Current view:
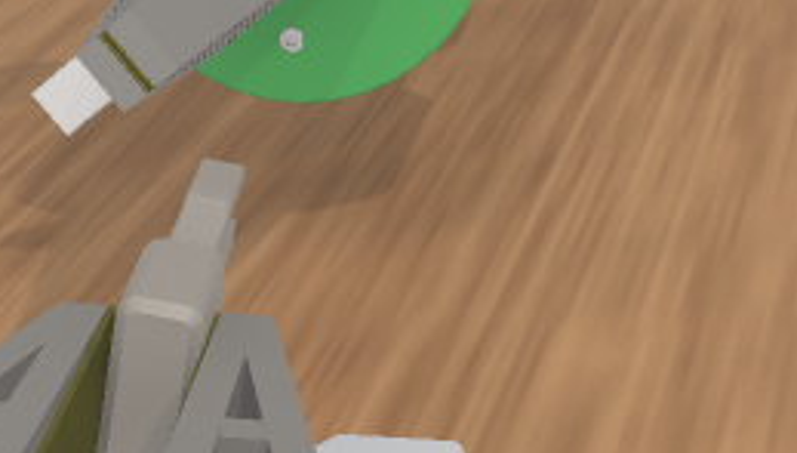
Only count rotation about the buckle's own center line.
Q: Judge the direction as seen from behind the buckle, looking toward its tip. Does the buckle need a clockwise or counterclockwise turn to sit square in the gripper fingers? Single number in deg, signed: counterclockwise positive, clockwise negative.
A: +8
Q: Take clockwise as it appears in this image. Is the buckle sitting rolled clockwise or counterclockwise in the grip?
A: clockwise
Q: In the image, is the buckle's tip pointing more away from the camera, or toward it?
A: away
